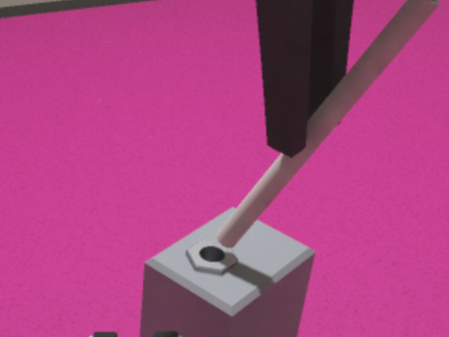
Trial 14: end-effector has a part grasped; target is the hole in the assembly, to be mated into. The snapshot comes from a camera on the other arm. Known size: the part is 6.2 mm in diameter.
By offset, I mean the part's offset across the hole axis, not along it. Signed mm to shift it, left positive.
3.2 mm
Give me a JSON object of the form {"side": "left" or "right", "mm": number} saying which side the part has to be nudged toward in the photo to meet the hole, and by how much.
{"side": "left", "mm": 3.2}
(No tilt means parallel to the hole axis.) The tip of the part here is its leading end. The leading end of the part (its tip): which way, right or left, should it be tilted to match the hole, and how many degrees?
Right, 25.0°
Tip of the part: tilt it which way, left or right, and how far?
25.0° to the right
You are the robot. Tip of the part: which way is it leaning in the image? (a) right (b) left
b
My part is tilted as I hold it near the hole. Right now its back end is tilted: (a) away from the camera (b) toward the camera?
b
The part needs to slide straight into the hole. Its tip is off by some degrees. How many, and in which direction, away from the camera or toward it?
5.4 degrees, away from the camera.
